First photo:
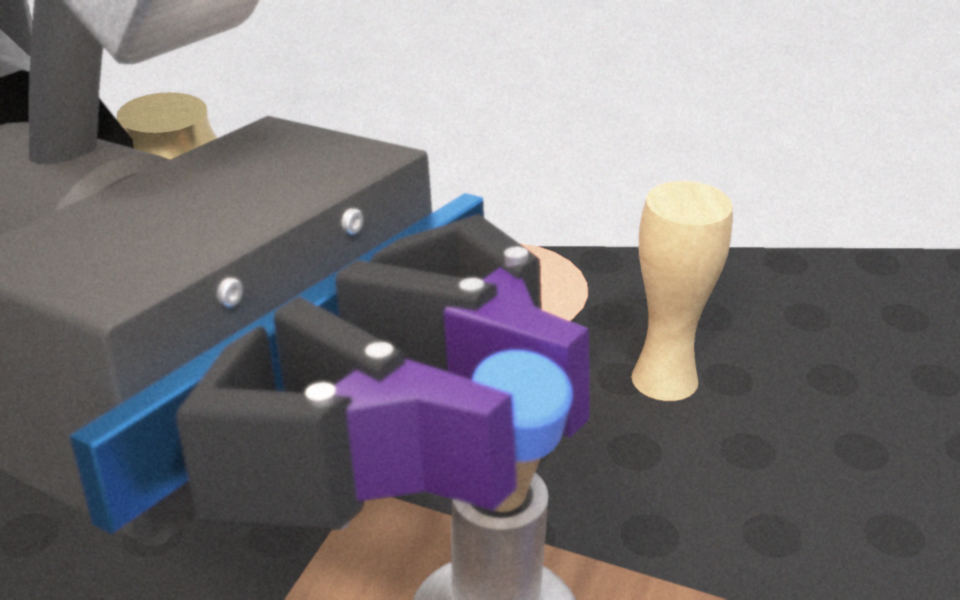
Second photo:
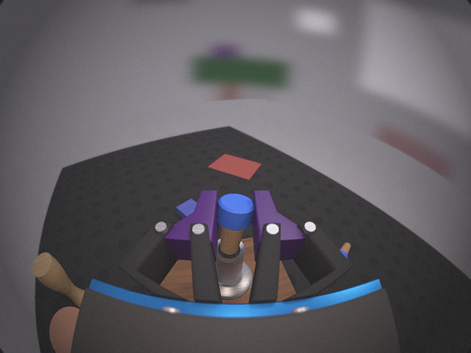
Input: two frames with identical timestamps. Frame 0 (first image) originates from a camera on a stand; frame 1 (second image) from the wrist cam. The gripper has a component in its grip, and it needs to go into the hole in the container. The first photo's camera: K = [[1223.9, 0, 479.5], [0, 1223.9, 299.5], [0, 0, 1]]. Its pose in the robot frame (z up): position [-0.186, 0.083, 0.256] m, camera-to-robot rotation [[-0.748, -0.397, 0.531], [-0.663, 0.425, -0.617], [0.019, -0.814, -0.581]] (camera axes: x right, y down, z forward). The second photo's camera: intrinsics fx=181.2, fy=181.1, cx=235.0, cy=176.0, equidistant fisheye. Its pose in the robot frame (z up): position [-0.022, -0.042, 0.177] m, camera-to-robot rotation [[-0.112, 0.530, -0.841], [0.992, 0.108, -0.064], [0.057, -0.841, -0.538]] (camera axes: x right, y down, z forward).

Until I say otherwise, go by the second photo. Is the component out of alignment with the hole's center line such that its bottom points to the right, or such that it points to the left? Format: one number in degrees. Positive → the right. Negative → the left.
-4.5
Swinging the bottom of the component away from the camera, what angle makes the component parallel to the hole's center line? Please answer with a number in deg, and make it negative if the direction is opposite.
+10.5
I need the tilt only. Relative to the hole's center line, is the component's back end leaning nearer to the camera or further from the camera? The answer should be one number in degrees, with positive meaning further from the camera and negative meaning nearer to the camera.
+10.5
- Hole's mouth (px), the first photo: (499, 493)
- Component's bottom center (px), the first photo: (500, 489)
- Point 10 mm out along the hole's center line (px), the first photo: (501, 454)
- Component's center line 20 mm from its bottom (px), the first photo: (514, 423)
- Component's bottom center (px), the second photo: (229, 248)
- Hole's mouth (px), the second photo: (229, 249)
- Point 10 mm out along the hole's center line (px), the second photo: (229, 238)
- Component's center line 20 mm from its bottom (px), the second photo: (234, 219)
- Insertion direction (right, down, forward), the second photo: [-0.06, 0.84, 0.54]
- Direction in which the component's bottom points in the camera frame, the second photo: [-0.14, 0.92, 0.37]
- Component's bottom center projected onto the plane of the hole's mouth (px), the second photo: (229, 249)
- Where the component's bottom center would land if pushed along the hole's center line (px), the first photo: (499, 494)
